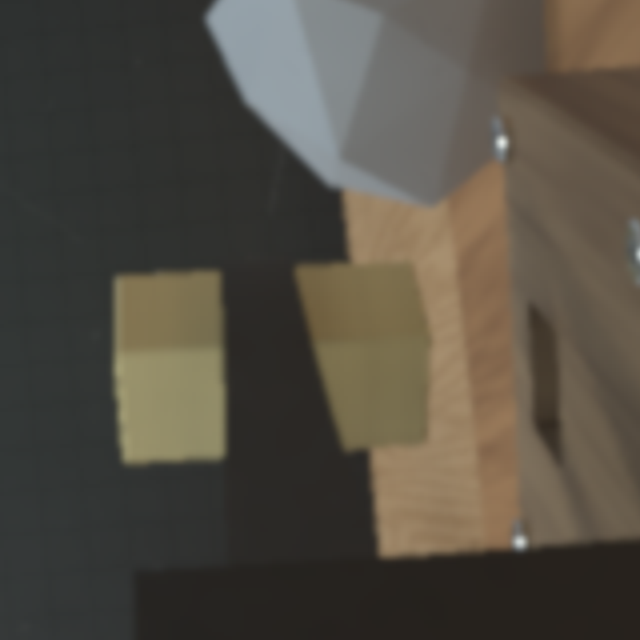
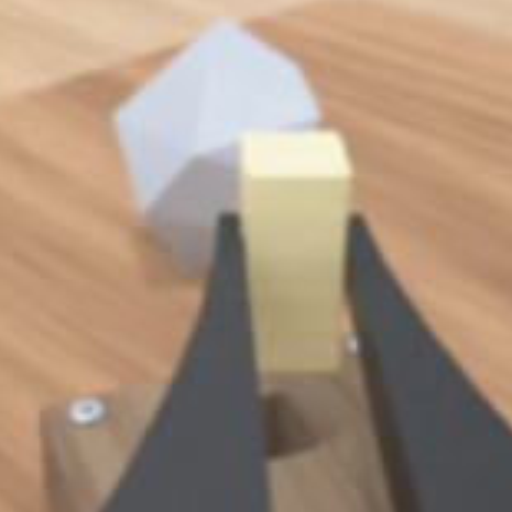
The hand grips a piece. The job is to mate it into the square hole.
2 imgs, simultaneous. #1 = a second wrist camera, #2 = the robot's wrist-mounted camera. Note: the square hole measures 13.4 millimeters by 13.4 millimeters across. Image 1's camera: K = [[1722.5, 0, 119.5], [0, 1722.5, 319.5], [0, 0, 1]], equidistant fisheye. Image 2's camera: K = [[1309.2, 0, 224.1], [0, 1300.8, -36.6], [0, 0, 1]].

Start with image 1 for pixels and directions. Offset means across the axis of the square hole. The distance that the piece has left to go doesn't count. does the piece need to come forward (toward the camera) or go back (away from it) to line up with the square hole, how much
back, 1 mm
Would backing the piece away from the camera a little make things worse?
No
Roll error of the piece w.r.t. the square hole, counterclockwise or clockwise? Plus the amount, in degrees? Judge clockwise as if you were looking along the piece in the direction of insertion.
Clockwise, 19.2°
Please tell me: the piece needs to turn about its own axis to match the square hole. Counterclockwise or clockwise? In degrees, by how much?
Counterclockwise, 19.2°
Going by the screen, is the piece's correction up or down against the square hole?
The correction is down on the screen.
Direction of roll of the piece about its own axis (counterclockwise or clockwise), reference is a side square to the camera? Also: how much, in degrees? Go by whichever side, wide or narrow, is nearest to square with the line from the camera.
Clockwise, 35.4°
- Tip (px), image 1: (419, 351)
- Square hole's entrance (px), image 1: (544, 382)
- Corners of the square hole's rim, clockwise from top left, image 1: (527, 297), (557, 332), (562, 472), (533, 427)
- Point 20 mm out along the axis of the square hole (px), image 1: (336, 403)
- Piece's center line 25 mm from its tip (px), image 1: (152, 367)
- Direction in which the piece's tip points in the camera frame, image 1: [1.00, -0.06, -0.04]
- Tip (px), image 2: (286, 345)
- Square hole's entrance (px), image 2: (257, 429)
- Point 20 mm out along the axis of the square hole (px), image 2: (256, 298)
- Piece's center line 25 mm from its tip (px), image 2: (293, 173)
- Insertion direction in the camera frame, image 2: [0.01, 0.96, 0.28]
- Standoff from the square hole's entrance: 12 mm
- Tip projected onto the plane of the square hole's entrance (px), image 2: (286, 421)
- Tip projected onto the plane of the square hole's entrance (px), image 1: (543, 339)
